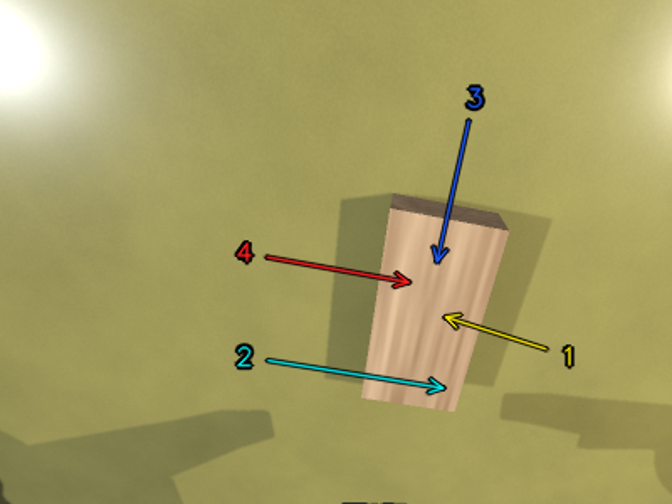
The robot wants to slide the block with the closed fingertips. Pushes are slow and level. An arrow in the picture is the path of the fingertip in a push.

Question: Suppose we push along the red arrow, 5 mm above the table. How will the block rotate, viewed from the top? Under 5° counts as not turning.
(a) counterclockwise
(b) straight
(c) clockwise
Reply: c
